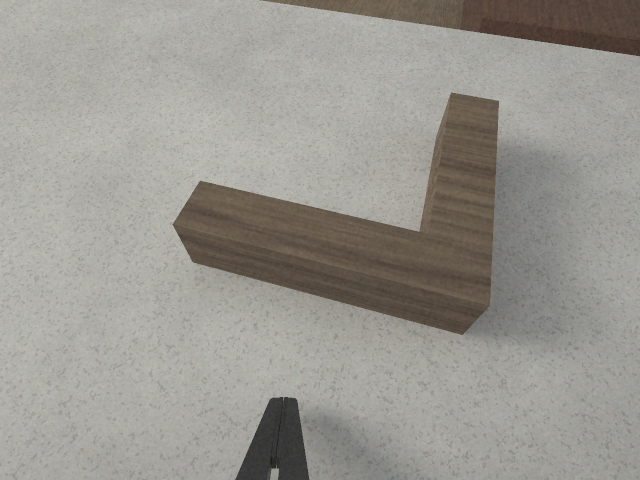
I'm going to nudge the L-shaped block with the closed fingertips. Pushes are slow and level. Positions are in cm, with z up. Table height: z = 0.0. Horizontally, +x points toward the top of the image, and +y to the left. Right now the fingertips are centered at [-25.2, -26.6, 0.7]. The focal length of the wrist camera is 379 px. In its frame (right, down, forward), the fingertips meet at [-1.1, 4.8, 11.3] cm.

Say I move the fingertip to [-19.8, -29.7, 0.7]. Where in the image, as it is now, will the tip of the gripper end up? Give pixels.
[373, 248]

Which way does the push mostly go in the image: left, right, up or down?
up

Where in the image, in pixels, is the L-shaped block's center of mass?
[389, 220]

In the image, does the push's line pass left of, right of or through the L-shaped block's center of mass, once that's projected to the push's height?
Through it

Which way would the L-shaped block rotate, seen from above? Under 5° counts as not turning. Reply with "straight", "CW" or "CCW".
straight

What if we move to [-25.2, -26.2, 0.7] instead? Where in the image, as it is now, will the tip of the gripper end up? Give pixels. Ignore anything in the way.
[269, 402]

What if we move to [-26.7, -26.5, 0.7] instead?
[277, 460]
